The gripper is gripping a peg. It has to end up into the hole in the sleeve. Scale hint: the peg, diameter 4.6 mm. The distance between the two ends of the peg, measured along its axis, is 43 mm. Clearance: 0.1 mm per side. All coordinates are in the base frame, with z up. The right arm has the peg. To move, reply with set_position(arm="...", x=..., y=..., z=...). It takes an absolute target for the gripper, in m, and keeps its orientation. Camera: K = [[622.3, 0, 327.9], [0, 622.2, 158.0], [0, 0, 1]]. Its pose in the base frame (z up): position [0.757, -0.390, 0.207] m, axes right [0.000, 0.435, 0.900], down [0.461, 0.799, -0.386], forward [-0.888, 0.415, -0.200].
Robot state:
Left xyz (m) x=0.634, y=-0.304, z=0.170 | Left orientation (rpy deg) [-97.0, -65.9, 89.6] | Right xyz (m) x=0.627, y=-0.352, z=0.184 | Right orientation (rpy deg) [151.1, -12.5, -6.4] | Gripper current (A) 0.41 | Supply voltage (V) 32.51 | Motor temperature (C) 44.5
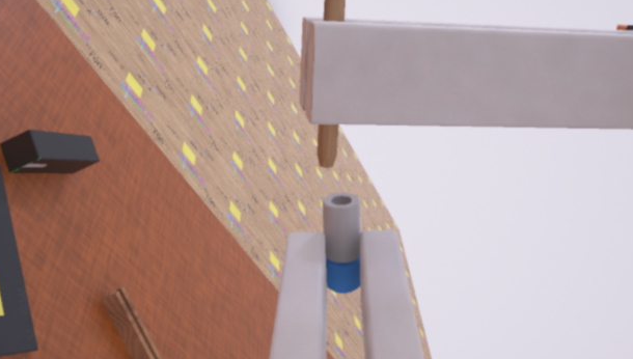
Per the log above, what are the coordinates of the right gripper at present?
x=0.627, y=-0.352, z=0.184
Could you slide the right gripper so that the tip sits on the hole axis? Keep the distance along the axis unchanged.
set_position(arm="right", x=0.625, y=-0.351, z=0.187)
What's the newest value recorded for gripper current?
0.41 A
